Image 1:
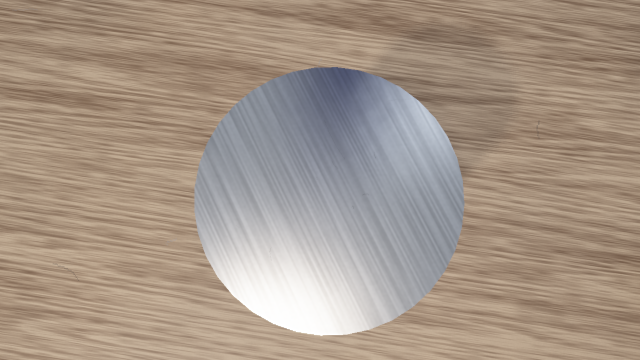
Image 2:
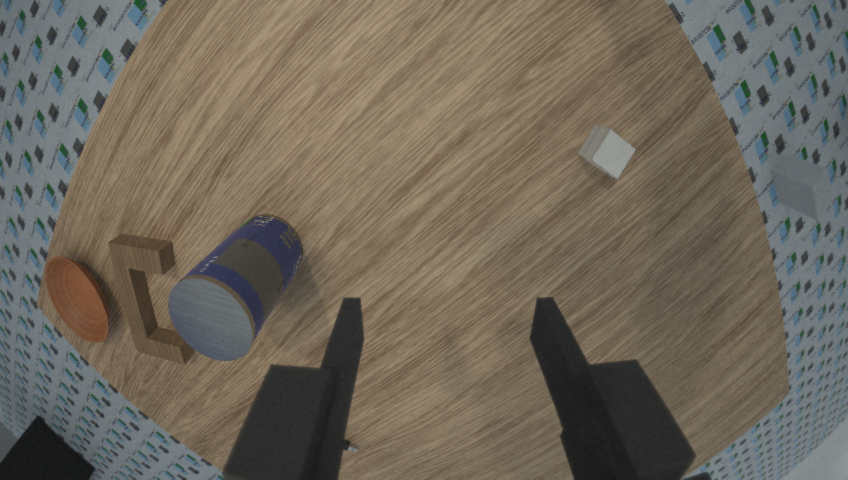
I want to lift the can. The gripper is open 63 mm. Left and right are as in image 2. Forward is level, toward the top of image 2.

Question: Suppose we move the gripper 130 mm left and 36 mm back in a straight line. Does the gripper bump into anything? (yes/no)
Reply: no
